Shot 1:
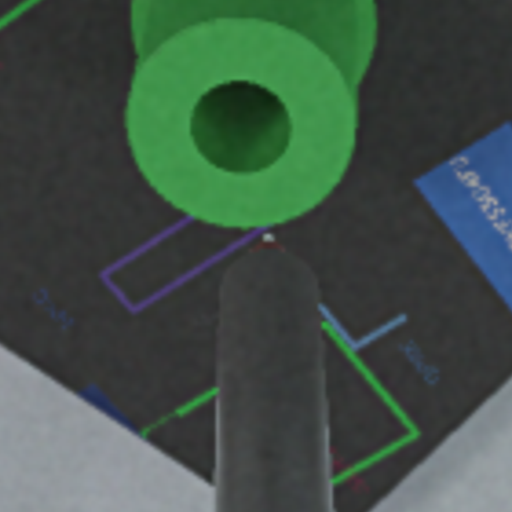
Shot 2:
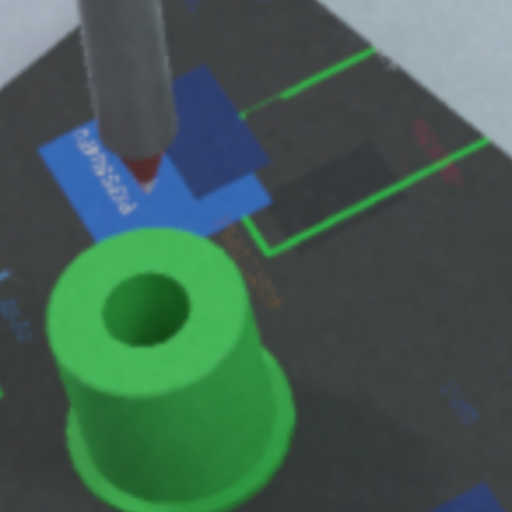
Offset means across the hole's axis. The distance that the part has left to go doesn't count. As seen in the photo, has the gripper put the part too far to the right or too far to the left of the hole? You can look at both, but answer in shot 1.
It has put it too far to the right.
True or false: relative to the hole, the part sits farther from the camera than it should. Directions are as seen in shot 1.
False
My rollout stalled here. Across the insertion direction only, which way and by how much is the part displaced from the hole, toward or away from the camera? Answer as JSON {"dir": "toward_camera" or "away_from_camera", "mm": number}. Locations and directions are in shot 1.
{"dir": "toward_camera", "mm": 1}
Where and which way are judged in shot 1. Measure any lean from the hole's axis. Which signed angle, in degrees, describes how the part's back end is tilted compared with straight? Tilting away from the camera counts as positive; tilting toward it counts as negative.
-4.6°
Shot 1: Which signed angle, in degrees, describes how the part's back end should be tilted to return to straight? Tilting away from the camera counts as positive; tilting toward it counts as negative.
+4.6°
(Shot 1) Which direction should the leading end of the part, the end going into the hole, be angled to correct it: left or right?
right
